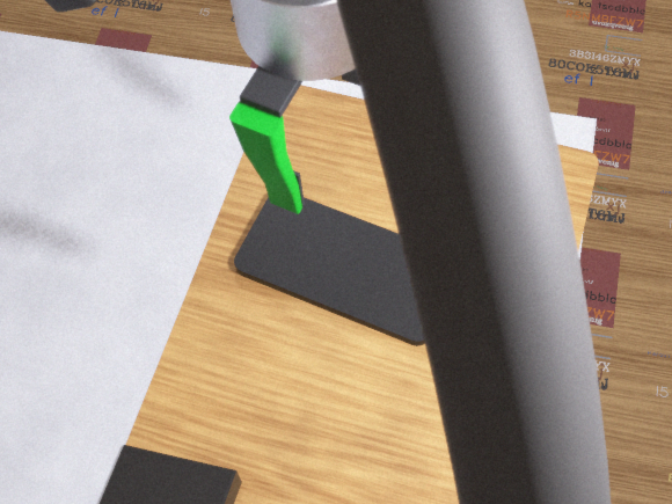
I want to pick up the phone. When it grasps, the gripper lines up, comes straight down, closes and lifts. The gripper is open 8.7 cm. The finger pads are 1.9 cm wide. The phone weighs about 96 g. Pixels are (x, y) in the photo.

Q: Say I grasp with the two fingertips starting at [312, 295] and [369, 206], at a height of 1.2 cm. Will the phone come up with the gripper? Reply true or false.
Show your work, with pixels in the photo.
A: Way in: clear.
Between the pads: nothing. They close 0.2 cm short of it.
Answer: false
